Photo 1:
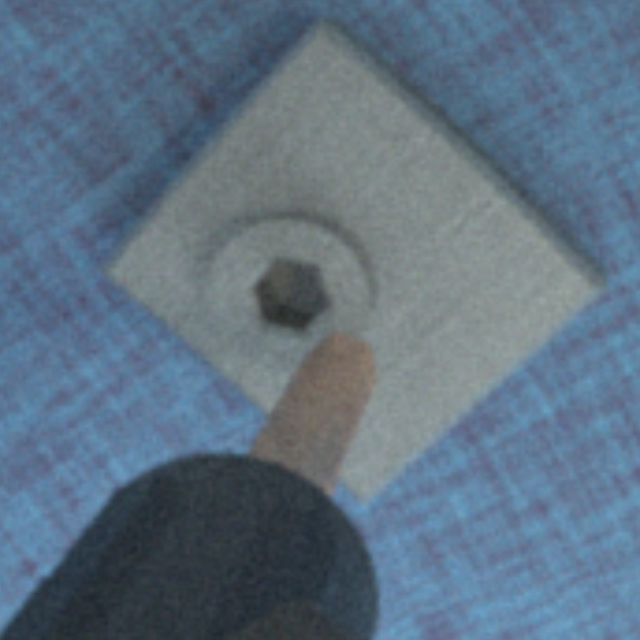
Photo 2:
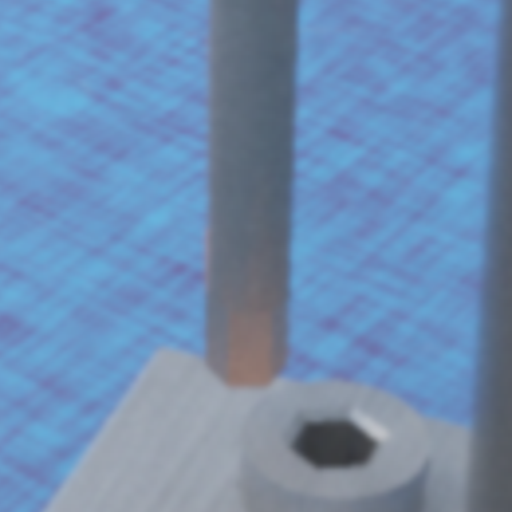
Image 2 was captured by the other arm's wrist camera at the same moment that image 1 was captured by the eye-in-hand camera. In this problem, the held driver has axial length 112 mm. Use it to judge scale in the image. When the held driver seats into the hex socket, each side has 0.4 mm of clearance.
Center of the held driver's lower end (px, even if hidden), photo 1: [343, 364]
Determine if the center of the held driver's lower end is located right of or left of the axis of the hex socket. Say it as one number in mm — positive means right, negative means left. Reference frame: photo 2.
-9.3
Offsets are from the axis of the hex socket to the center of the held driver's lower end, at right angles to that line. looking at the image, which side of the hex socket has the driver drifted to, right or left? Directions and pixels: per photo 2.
left
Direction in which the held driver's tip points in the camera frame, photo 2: [-0.01, 0.78, 0.63]
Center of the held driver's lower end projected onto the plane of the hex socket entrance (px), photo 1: [351, 350]
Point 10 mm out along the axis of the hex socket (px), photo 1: [270, 317]
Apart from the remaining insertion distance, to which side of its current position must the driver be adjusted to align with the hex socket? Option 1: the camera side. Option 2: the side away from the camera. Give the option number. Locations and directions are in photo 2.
1
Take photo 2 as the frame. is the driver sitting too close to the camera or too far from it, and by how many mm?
too far from the camera, 2.6 mm
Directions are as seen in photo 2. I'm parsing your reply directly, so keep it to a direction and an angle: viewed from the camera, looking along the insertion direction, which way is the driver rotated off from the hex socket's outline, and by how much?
clockwise 6°
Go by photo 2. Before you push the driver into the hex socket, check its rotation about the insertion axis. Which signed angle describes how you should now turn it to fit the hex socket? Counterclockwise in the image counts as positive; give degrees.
+6°
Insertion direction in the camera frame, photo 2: [-0.03, 0.79, 0.62]
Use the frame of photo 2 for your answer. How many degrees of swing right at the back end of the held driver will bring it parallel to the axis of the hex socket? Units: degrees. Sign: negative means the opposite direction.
1
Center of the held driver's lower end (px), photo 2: [246, 368]
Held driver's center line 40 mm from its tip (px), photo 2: [253, 22]
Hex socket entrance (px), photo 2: [335, 437]
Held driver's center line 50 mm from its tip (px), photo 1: [260, 531]
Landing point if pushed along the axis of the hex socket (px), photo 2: [243, 415]
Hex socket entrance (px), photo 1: [288, 297]
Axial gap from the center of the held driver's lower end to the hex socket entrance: 6.0 mm
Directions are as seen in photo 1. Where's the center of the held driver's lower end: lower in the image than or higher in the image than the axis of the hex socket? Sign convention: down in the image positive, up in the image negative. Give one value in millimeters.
5.7
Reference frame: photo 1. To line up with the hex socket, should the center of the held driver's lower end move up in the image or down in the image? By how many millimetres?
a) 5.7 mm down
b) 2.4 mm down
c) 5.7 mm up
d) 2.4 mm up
c
